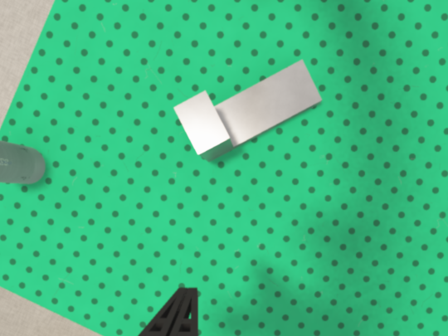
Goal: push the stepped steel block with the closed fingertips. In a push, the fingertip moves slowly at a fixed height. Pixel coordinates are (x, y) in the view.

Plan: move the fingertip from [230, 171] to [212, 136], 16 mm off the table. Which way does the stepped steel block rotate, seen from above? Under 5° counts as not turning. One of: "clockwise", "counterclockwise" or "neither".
clockwise
